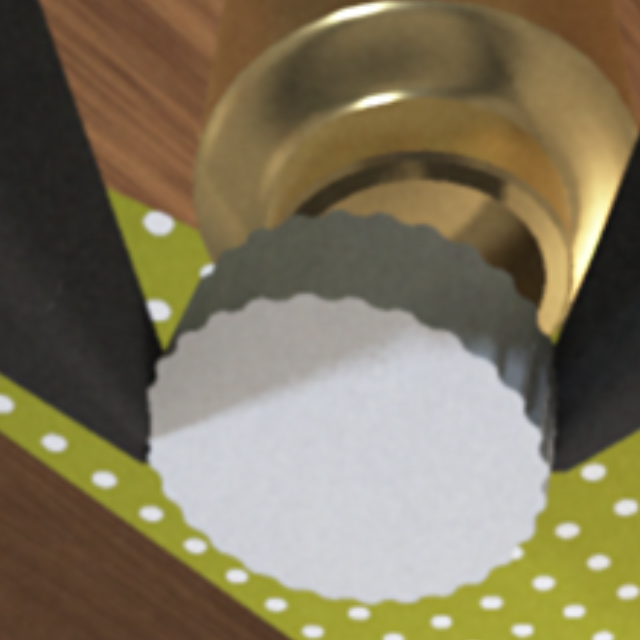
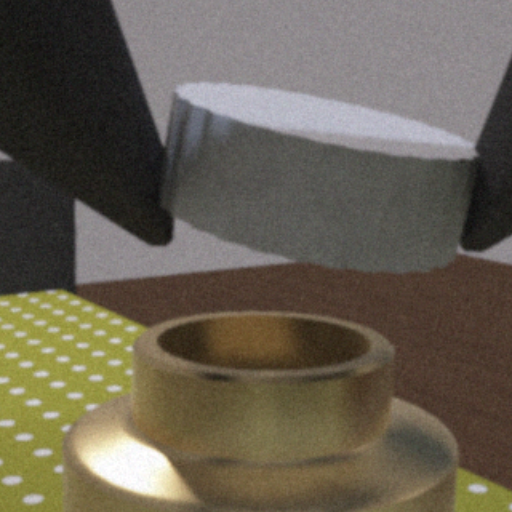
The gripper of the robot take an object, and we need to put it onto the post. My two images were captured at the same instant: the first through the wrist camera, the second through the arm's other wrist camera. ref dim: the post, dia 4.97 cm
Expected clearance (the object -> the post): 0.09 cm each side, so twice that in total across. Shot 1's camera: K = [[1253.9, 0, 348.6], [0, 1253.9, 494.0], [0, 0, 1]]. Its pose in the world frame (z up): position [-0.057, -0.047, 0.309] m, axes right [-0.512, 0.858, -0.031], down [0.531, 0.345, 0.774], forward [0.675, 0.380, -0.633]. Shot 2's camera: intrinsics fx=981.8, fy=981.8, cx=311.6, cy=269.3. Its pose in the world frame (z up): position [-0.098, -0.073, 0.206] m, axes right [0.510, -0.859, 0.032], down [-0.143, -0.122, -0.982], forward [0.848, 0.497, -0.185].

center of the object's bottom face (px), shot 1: (367, 377)
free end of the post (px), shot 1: (417, 286)
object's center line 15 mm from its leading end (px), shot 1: (346, 445)
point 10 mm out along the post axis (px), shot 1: (417, 329)
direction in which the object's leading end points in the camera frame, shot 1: [0.20, -0.69, 0.70]
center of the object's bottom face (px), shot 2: (307, 220)
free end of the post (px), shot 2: (264, 340)
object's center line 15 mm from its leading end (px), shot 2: (324, 140)
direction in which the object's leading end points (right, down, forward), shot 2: [-0.20, 0.94, 0.28]
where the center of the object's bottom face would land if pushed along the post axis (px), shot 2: (303, 345)
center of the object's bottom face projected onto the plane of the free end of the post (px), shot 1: (370, 269)
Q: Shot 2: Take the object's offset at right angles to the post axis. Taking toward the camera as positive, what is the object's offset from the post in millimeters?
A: 3.4 mm
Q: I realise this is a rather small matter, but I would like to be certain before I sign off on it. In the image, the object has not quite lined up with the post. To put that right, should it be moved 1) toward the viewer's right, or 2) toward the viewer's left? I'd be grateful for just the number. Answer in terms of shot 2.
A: 2
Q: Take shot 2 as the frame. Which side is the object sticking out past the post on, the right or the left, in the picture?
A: right
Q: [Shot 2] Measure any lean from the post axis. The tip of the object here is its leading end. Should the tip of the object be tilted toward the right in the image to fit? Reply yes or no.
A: yes
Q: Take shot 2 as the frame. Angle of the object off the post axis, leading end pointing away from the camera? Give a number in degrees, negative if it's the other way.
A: 6
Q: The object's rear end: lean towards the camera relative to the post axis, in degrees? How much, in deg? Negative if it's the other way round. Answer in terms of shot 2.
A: 6
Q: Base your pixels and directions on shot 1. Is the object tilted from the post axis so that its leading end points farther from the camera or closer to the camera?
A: farther
